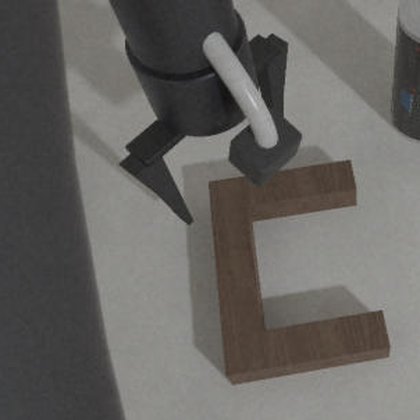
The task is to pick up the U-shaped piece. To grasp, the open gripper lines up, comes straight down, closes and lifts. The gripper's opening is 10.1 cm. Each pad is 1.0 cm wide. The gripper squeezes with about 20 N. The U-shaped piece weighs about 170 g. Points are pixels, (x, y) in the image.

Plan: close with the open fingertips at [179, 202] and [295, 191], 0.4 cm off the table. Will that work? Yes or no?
No
